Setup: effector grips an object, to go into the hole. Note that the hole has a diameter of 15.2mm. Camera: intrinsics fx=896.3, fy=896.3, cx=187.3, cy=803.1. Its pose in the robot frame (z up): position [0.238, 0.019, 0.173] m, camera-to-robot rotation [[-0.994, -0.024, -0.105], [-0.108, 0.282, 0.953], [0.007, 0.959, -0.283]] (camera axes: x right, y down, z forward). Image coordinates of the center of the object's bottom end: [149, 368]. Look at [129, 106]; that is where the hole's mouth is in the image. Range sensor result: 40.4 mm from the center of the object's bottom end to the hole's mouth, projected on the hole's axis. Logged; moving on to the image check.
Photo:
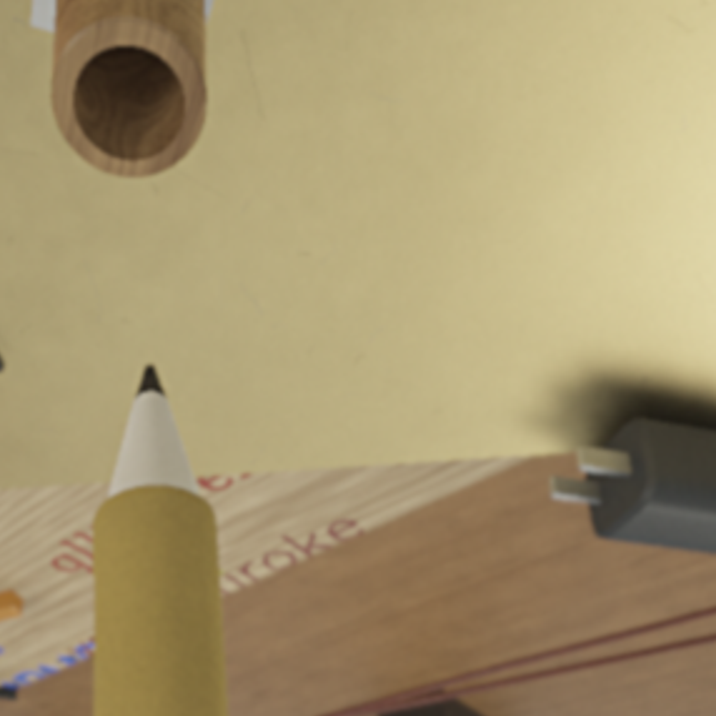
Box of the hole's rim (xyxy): [72, 45, 185, 160]
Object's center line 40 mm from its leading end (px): [159, 654]
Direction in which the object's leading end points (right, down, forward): [-0.04, -0.95, 0.31]
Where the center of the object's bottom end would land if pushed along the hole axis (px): [151, 127]

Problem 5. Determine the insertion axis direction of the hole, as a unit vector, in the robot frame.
[0.00, 0.00, -1.00]

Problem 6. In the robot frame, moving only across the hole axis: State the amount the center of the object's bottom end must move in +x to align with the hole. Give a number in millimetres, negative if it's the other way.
3.2

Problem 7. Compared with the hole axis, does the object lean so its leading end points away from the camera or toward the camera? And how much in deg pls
Away, 2 degrees

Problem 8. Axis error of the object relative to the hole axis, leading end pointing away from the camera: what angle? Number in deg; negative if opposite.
2

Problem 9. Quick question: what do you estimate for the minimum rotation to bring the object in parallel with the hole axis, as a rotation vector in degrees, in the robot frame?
[-2, 2, 0]

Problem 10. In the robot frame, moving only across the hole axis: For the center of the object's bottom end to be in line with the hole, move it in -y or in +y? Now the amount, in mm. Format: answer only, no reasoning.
-y, 2.5 mm

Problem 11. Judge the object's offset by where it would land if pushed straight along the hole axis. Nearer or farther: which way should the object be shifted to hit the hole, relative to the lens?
Nearer

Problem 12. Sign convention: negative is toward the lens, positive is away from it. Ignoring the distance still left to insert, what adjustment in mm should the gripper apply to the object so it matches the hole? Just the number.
-2.7

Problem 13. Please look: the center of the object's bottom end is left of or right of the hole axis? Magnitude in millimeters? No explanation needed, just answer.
Right, 3.0 mm

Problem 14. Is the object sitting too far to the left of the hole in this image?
No
